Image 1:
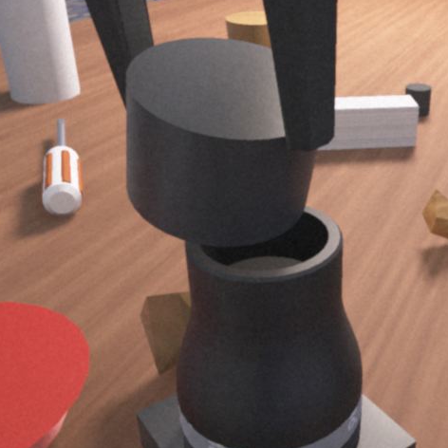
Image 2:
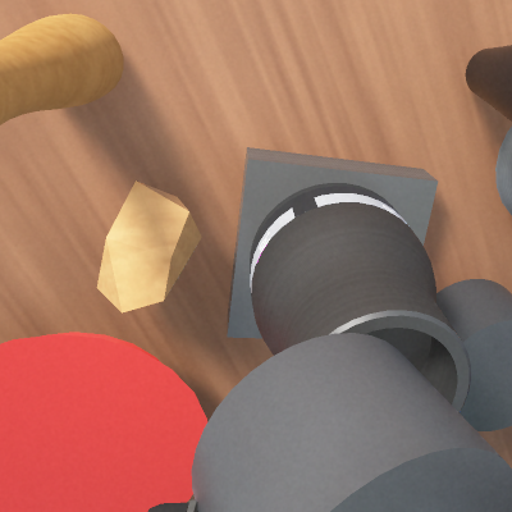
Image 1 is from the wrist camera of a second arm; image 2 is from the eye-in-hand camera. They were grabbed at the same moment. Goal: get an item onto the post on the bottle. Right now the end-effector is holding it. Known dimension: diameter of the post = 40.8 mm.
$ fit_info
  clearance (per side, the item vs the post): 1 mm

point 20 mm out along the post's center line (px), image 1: (261, 164)

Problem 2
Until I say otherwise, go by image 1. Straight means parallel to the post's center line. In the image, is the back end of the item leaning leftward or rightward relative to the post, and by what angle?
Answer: Rightward, 9°

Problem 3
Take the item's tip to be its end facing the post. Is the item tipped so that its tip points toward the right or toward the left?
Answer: Its tip points toward the left.

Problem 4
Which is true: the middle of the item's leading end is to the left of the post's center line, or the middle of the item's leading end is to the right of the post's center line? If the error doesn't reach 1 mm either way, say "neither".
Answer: left
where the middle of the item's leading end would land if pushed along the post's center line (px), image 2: (309, 408)
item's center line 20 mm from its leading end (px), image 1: (226, 123)
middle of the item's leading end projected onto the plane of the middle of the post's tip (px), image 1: (221, 215)

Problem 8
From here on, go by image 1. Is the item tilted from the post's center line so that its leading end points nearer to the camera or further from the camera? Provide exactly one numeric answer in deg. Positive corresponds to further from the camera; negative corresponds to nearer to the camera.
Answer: 12
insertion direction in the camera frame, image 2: [-0.22, -0.34, 0.92]

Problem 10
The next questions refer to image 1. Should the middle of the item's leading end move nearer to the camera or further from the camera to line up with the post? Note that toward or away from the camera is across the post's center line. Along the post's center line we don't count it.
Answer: nearer

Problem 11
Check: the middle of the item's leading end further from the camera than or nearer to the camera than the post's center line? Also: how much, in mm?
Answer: further, 12 mm
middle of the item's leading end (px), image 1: (219, 186)
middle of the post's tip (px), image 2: (385, 394)
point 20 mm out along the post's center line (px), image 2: (413, 466)
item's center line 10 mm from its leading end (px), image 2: (337, 477)
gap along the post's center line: 9 mm
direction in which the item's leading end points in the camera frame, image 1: [-0.19, 0.76, 0.62]
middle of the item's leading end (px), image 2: (315, 439)
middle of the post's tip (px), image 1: (264, 235)

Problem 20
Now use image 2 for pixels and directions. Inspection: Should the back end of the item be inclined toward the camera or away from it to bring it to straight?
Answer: The back end should be inclined 5° toward the camera.
